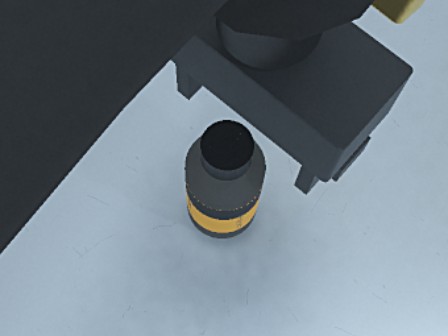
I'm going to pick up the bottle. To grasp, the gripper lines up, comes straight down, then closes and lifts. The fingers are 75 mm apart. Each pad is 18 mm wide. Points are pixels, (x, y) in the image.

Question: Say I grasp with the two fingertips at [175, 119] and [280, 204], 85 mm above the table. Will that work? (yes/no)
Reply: yes
